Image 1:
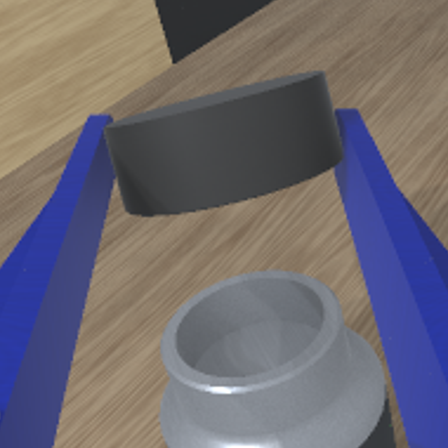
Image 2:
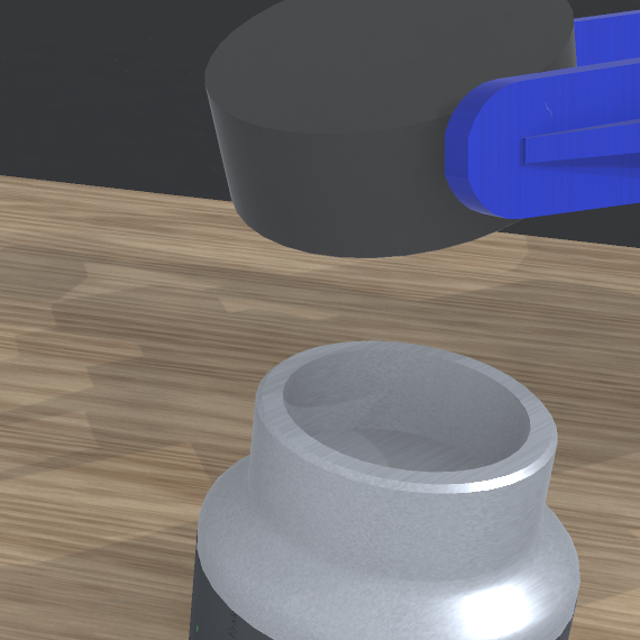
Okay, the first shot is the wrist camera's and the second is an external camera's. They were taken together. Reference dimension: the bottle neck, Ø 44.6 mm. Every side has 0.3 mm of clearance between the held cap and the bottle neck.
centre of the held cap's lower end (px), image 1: (234, 181)
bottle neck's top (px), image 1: (248, 324)
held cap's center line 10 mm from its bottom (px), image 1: (223, 136)
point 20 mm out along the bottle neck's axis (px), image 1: (228, 257)
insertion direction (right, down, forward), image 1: [0.25, 0.89, 0.38]
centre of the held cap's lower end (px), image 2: (401, 161)
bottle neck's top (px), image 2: (404, 406)
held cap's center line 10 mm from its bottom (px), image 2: (391, 98)
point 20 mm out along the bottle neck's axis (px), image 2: (422, 285)
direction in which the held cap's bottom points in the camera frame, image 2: [0.24, 0.81, 0.54]
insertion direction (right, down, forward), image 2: [-0.03, 0.90, 0.43]
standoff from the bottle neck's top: 37.2 mm
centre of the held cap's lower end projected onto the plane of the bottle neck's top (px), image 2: (370, 391)
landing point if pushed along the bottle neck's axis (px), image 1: (271, 313)

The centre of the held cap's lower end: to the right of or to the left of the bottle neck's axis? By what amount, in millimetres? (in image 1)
5.9 mm right

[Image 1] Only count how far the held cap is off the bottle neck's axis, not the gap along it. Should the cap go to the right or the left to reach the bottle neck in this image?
The left

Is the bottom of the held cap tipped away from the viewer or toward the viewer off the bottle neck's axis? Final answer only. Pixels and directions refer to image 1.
toward

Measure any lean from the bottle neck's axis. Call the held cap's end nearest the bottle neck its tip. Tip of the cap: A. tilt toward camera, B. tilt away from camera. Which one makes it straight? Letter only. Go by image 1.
B

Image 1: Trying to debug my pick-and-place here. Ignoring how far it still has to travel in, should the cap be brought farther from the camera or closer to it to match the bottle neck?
Closer

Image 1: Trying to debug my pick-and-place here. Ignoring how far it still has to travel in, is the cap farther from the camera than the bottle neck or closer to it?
Farther
